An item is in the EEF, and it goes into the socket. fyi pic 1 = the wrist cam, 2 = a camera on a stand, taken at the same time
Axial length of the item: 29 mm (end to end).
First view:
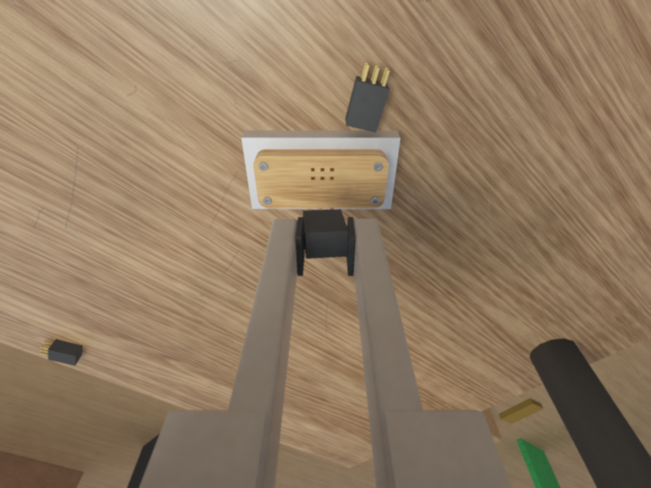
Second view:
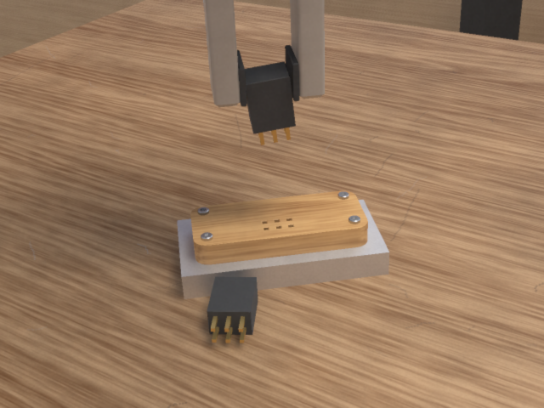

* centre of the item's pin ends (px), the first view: [320, 214]
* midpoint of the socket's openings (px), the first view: [322, 174]
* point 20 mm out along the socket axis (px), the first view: [322, 193]
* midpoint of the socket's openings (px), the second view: [277, 223]
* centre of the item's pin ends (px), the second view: [274, 137]
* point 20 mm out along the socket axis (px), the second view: [275, 180]
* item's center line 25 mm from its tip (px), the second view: [266, 82]
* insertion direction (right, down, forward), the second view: [0.05, 0.87, 0.50]
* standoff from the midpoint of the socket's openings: 38 mm
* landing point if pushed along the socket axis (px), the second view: [278, 222]
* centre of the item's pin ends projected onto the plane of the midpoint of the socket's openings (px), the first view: [321, 175]

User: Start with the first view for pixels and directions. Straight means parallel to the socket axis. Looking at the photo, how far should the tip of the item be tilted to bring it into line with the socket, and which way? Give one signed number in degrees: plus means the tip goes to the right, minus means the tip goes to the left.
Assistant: 5°

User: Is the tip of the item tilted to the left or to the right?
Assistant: The tip is tilted to the left.

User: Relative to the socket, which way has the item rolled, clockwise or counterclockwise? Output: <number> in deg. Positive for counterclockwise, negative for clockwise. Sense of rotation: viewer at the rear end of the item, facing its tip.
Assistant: 0

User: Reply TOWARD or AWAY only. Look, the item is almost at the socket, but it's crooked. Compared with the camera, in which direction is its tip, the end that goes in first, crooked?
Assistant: AWAY

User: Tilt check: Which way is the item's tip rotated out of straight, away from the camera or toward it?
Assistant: The tip is rotated 10° away from the camera.

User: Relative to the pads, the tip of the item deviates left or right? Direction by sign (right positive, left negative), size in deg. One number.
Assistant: -5
